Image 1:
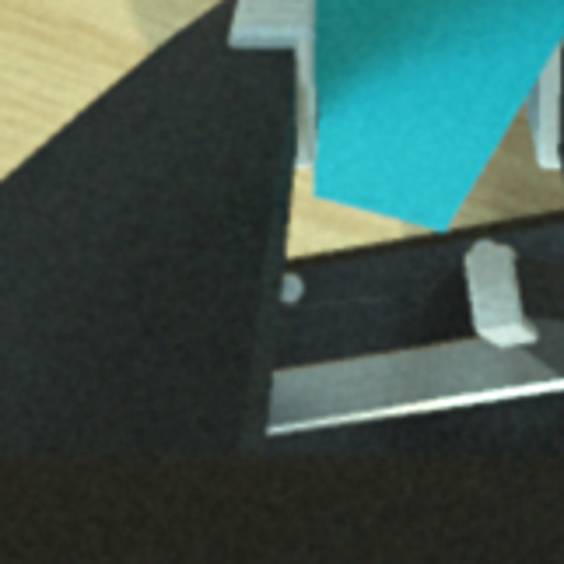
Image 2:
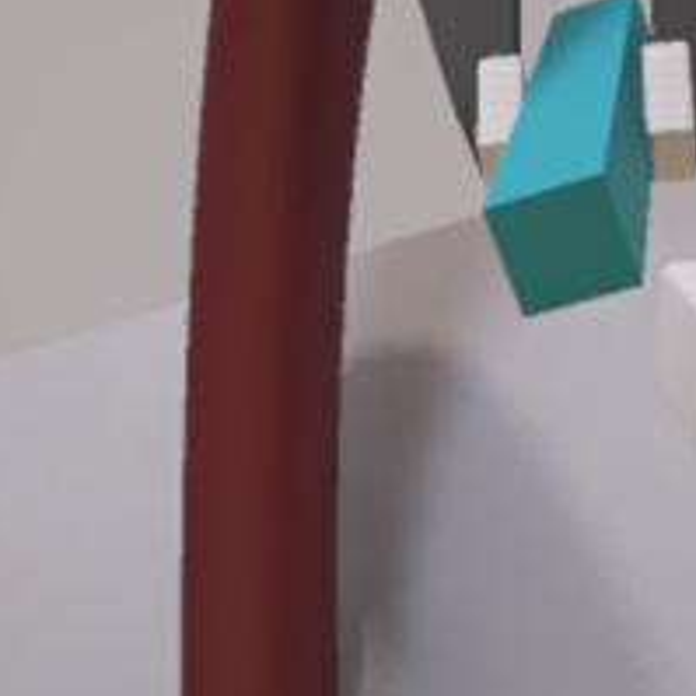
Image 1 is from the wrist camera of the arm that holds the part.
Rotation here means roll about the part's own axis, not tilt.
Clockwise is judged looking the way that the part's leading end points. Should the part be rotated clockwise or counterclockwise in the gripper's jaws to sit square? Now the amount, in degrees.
15° counterclockwise

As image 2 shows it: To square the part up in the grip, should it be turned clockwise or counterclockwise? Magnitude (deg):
15° clockwise

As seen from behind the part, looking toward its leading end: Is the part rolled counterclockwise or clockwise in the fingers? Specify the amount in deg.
15° clockwise
